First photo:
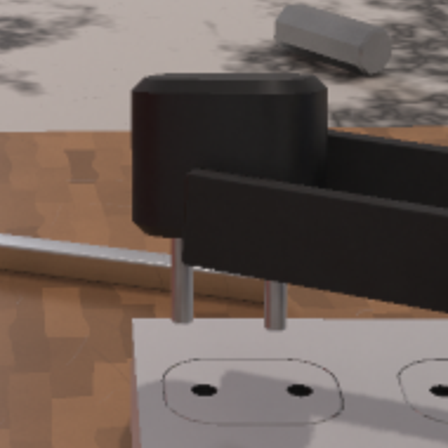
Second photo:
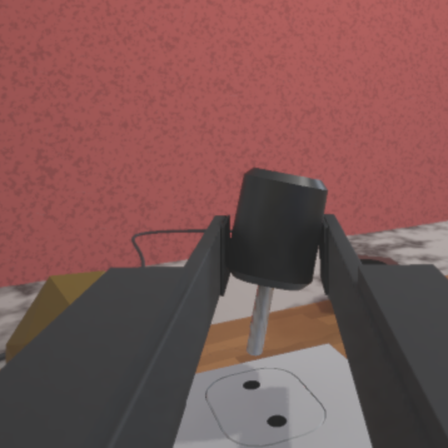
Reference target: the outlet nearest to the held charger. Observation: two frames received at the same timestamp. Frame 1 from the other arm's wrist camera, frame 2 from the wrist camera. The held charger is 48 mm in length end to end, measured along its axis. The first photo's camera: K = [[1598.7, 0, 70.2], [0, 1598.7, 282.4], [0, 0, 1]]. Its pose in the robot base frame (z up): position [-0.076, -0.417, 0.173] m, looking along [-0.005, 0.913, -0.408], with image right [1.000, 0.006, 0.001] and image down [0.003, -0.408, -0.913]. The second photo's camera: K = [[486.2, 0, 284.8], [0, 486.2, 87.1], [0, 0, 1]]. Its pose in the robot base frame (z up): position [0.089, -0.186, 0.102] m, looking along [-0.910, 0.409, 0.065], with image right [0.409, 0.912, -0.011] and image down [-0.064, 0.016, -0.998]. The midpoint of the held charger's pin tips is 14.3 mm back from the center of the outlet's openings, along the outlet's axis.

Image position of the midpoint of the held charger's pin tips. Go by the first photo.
x=228, y=326
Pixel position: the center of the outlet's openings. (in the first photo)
x=252, y=390
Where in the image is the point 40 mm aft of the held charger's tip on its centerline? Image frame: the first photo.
x=228, y=121
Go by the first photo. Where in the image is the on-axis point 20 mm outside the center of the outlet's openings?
x=256, y=298
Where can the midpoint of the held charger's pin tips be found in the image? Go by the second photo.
x=255, y=341
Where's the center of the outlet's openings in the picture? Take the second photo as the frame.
x=263, y=401
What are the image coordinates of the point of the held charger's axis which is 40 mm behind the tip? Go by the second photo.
x=281, y=201
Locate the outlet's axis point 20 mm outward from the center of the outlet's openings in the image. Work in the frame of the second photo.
x=262, y=327
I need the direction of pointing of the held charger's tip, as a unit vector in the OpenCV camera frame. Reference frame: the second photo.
[-0.19, 0.97, -0.17]
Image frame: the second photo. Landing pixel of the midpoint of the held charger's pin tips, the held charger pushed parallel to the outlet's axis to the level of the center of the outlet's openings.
x=255, y=392
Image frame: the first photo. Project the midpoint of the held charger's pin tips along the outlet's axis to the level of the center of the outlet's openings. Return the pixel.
x=225, y=391
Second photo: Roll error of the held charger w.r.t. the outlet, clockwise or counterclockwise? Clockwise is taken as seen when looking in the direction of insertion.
Clockwise
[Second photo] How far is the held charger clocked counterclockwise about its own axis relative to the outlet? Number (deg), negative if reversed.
-23
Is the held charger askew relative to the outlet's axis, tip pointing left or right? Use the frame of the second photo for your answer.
Left
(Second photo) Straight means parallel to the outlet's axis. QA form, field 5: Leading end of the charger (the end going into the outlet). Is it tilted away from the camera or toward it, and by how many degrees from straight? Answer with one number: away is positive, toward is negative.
-6°
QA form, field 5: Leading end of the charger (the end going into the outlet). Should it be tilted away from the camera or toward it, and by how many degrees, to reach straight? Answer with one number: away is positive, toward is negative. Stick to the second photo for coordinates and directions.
6°
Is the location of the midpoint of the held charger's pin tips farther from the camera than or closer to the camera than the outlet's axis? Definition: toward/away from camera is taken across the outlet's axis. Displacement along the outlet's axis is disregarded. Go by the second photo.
Farther
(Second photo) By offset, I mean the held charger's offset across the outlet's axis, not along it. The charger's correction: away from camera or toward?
Toward the camera.
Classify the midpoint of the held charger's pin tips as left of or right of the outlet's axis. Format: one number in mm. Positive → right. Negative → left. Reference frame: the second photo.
-2.2
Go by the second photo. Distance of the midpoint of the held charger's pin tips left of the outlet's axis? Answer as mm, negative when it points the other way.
2.2
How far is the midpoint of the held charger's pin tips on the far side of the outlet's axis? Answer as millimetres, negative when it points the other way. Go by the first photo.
-1.0
